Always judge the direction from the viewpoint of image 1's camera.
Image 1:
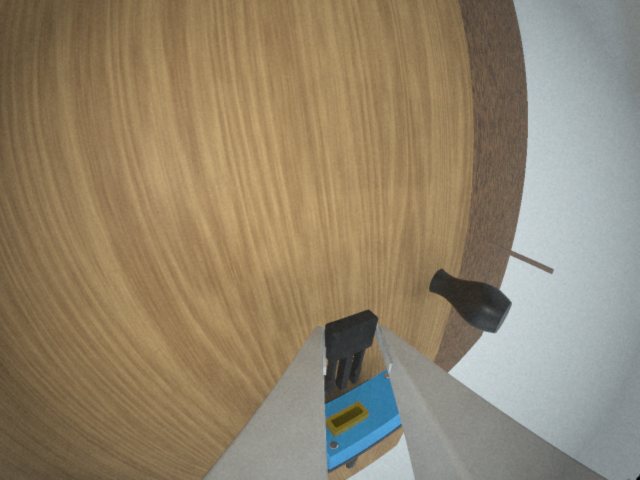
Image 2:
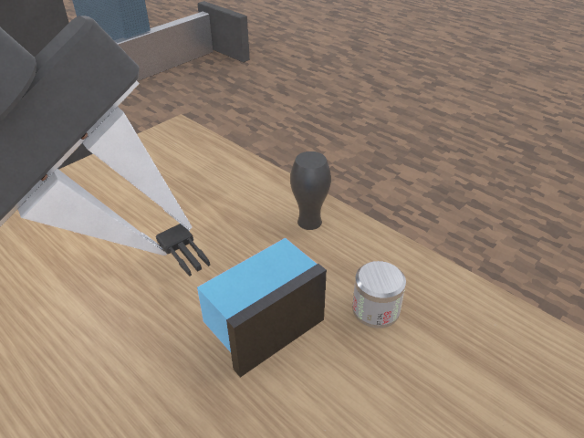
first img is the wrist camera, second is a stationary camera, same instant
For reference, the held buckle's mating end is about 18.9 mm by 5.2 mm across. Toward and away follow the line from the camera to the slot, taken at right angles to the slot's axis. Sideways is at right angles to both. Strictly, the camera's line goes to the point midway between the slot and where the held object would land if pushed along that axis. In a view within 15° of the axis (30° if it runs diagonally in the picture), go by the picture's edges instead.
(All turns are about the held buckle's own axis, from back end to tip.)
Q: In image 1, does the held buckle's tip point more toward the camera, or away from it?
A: Away
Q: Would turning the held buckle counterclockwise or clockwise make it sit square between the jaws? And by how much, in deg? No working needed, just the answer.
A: 28 deg clockwise
